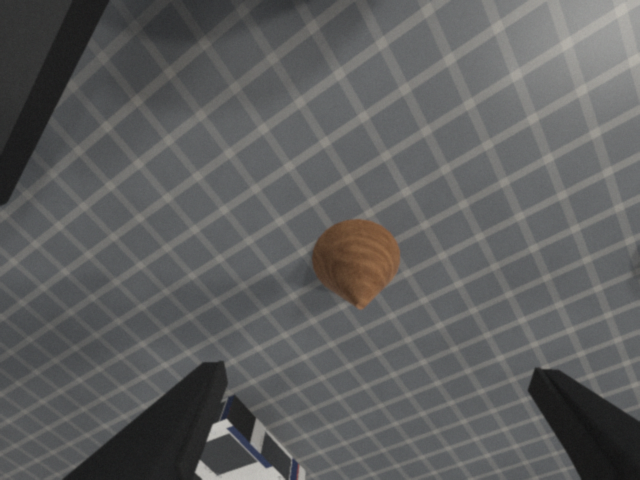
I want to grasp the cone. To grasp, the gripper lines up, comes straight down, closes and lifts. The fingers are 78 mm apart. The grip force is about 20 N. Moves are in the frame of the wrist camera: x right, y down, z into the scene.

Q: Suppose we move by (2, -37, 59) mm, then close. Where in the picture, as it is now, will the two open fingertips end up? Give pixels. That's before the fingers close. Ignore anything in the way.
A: (268, 234) and (448, 235)

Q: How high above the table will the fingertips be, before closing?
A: 25 mm

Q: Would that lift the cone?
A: No.
